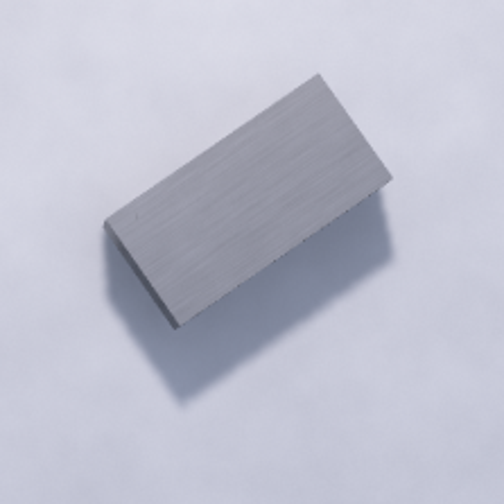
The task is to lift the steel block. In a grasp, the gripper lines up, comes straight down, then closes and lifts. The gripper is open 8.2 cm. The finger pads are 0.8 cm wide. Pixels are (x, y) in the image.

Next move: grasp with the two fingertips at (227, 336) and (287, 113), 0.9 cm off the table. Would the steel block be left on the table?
Yes
